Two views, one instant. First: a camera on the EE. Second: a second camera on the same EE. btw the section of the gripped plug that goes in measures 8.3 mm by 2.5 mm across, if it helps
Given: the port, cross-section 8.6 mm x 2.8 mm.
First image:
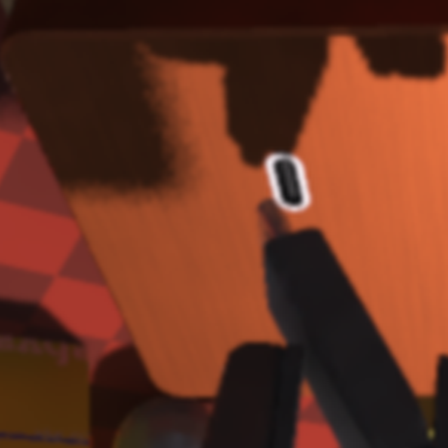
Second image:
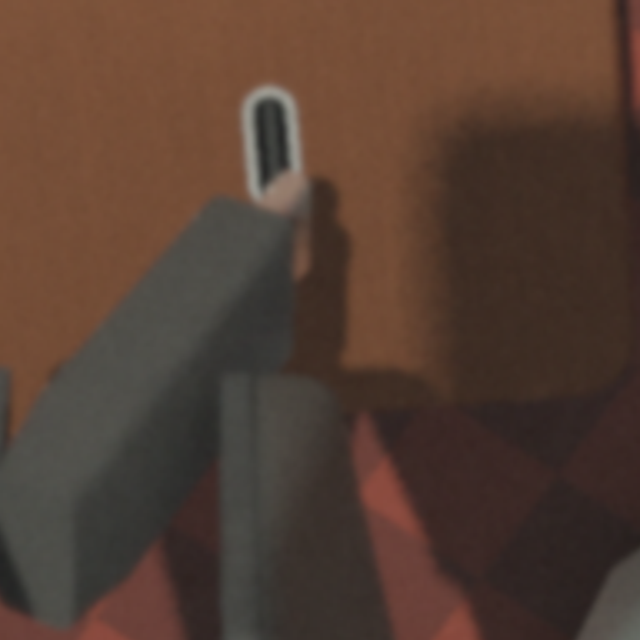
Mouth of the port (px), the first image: (288, 182)
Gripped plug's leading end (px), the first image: (268, 223)
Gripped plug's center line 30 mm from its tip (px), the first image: (380, 427)
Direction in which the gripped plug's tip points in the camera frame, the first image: [-0.45, -0.74, 0.49]
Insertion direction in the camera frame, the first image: [0.00, -0.87, 0.50]
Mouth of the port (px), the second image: (272, 148)
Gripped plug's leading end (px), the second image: (295, 220)
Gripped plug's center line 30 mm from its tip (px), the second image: (87, 481)
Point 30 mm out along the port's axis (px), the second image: (285, 374)
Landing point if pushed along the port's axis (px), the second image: (291, 171)
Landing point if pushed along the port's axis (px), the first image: (274, 171)
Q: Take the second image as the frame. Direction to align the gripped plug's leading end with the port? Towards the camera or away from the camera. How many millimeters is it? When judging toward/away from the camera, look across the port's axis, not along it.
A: Towards, 2 mm
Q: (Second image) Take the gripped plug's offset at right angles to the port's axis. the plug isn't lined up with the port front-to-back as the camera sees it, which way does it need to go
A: forward, toward the camera
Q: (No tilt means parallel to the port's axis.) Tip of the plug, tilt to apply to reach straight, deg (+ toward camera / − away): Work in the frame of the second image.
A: -4°
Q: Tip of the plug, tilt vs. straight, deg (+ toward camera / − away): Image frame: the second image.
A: 4°
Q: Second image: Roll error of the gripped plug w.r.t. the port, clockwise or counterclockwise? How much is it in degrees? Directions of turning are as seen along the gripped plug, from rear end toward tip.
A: Clockwise, 7 deg
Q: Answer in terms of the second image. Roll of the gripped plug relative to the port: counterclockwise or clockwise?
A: Clockwise
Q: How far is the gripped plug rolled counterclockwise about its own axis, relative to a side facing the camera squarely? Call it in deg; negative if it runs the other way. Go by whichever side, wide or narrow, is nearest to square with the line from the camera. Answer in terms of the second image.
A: 31
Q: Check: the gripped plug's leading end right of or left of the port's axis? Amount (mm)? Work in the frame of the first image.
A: Left, 2 mm
